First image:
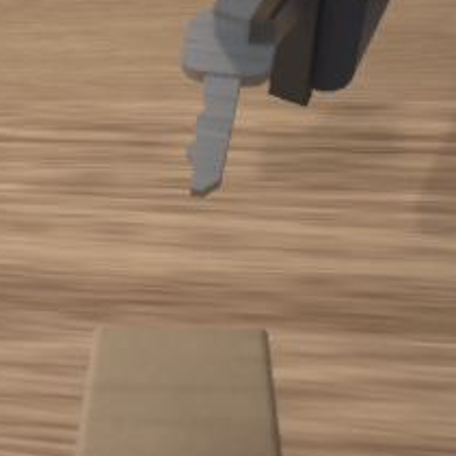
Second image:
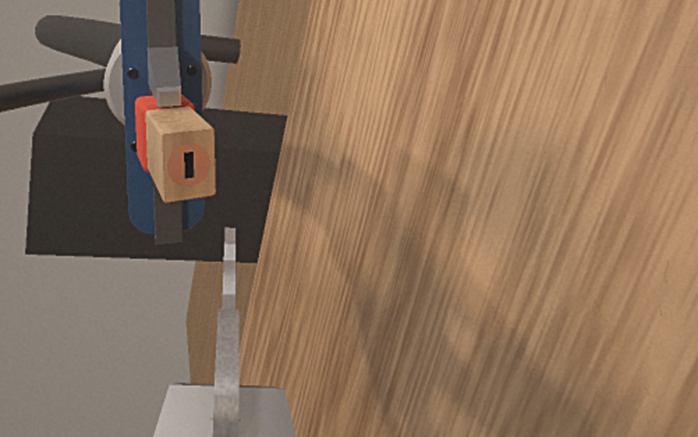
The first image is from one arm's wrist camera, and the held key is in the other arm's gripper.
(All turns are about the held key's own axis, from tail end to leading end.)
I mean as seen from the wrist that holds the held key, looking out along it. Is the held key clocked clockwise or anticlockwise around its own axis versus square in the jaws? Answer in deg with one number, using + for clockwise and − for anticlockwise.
0
